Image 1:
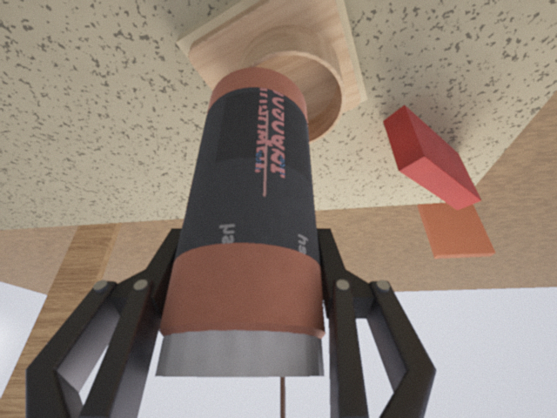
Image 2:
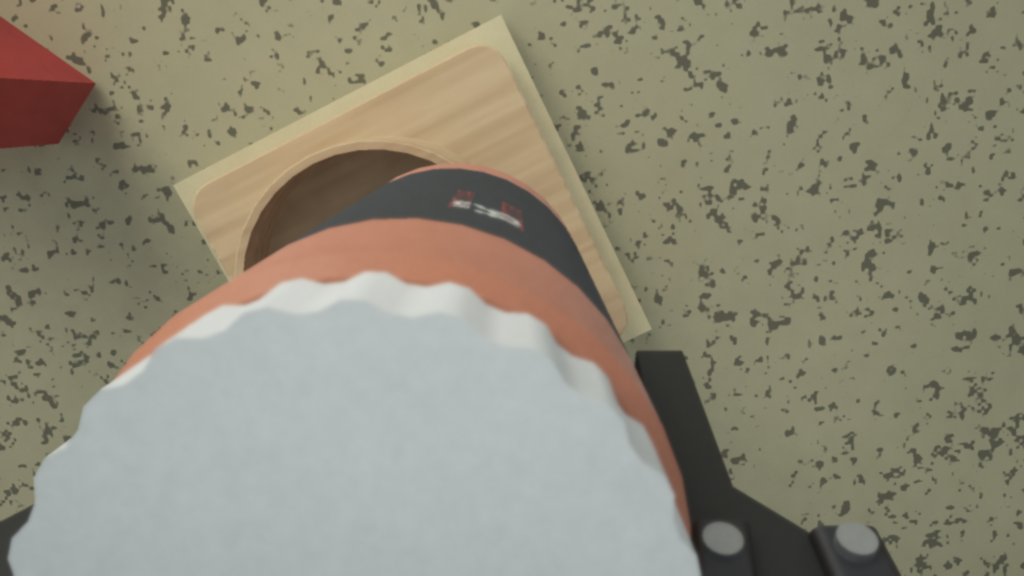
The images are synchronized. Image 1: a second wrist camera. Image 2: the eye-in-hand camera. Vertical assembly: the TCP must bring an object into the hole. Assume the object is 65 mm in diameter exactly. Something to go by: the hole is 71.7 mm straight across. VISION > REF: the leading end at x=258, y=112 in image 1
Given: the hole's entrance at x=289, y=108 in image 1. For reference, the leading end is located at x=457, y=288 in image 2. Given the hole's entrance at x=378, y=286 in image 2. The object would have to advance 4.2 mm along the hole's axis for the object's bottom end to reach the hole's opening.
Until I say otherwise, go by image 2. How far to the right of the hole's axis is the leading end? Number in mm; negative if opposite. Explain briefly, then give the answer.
Leading end at x=457, y=288, hole at x=378, y=286
Gap along the axis ≈ 4.2 mm
Pushed straight in, it lands at x=458, y=285
Its miss has a component of 79.6 px to the right
Scale that way ≈ 3.79 px/mm
Offset = 79.6 / 3.79 = 21.0 mm
So: 21.0
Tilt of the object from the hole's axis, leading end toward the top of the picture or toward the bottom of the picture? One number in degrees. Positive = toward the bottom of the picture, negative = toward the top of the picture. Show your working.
Leading end at x=457, y=288
50 mm back along its center line: x=442, y=339
If it were straight, that would be at x=442, y=339
The difference has a component of 0.0 px toward the bottom of the picture
At about 4.76 px/mm, that's 0.0 / 4.76 = 0.0 mm
Its rear end leans asin(0.0 / 50) = 0° that way
So: 0
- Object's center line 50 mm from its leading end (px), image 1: x=255, y=168
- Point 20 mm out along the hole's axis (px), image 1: x=289, y=128
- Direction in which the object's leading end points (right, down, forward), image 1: [0.00, -0.85, 0.53]
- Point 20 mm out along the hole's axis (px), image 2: x=366, y=303
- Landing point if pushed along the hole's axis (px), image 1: x=258, y=108
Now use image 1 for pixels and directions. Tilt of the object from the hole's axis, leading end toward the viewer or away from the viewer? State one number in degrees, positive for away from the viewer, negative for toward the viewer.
0
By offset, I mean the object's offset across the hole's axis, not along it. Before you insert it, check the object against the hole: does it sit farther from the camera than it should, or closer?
Farther
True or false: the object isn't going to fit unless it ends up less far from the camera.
True
